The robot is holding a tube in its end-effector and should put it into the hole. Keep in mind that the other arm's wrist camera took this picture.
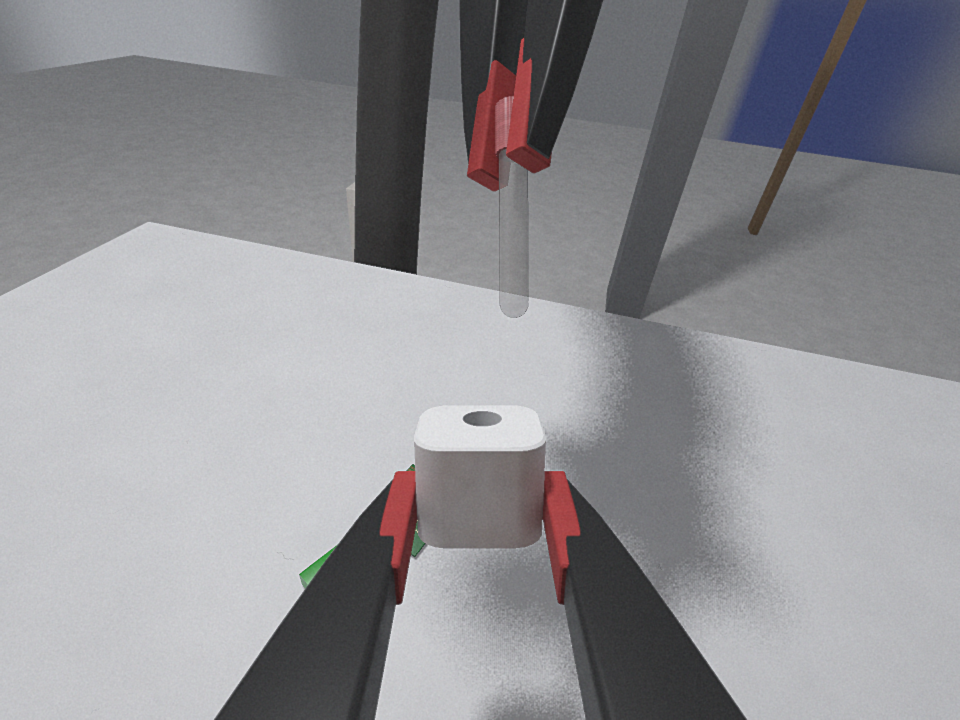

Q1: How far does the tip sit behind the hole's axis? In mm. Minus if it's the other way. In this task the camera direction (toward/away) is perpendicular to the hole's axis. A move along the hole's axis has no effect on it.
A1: 9.4

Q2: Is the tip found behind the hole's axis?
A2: yes

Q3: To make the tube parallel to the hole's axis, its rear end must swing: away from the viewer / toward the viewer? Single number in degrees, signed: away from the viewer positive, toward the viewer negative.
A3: -19.4

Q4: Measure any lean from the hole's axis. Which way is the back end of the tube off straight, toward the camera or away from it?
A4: Away from the camera, by 19.4°.
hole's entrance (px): x=482, y=418
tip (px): x=514, y=317
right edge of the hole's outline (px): x=502, y=418
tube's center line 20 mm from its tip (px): x=513, y=247
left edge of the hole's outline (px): x=462, y=418
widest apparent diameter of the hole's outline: 39 px
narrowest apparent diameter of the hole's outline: 16 px
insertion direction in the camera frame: [0.00, 0.96, 0.28]
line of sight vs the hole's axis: 66.8 deg
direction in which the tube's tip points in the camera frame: [0.00, 1.00, -0.05]
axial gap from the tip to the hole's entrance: 26.8 mm
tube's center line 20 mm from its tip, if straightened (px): x=515, y=244
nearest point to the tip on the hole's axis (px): x=482, y=324
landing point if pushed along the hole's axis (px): x=512, y=406
